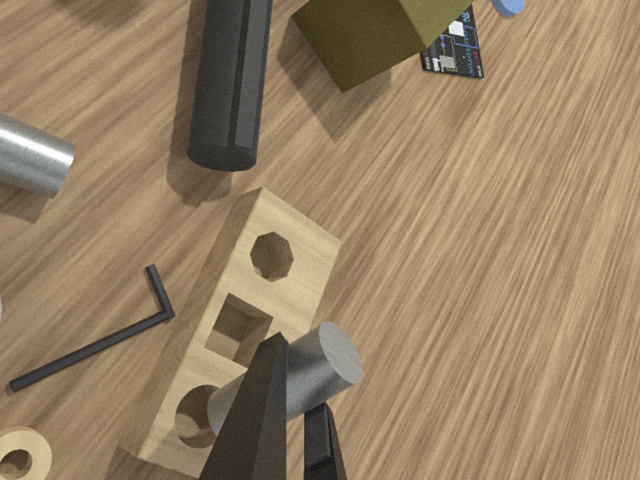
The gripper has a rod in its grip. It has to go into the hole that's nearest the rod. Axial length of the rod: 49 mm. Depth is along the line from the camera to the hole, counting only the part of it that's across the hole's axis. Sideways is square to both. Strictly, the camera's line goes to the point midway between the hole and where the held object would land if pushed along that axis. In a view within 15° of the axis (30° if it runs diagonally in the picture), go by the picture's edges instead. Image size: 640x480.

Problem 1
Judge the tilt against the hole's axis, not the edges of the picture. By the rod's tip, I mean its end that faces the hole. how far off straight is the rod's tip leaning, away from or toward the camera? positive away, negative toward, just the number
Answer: -9.6°
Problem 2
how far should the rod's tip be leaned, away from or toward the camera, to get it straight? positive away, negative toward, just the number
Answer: +9.6°
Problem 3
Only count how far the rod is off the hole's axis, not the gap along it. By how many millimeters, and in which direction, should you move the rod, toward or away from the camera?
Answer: 1.6 mm toward the camera
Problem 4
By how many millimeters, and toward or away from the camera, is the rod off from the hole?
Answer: 1.6 mm away from the camera.
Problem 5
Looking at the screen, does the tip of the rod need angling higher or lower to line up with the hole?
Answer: Higher
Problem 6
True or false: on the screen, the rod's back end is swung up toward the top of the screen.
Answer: True
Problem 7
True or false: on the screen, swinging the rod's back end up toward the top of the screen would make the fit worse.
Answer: True
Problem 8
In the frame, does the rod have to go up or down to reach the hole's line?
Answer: It has to go down in the frame.
